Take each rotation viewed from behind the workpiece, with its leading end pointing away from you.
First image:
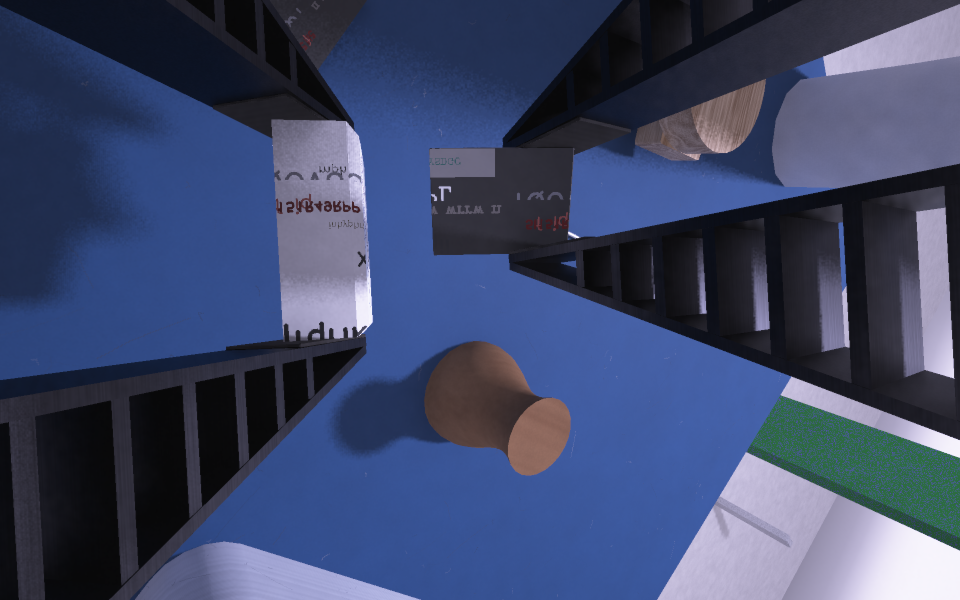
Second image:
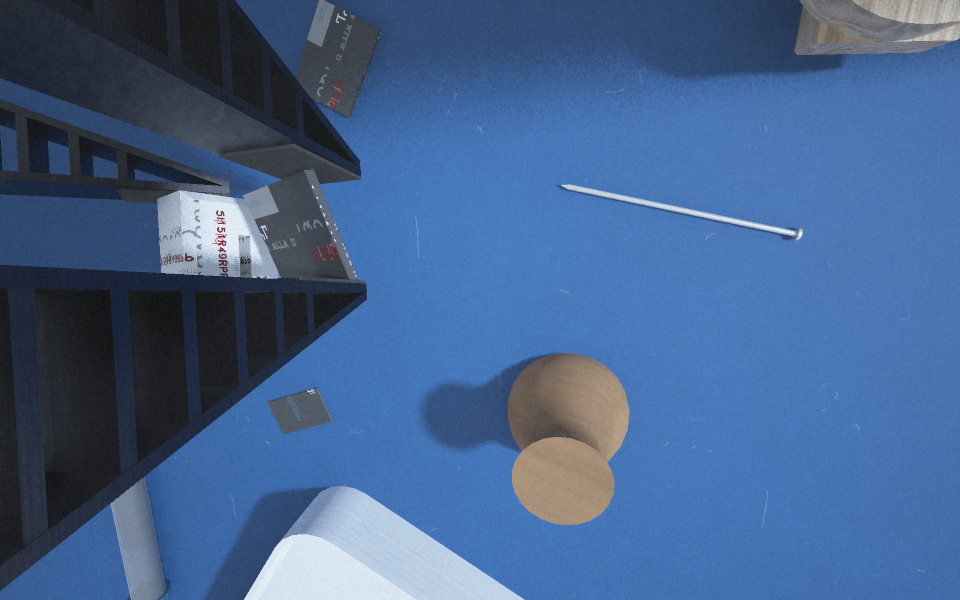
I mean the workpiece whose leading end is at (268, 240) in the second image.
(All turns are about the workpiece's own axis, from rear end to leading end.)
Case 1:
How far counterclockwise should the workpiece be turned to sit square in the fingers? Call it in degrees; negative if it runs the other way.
-23
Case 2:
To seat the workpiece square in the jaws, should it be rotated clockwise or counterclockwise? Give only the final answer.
clockwise
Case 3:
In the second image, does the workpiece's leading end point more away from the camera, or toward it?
away
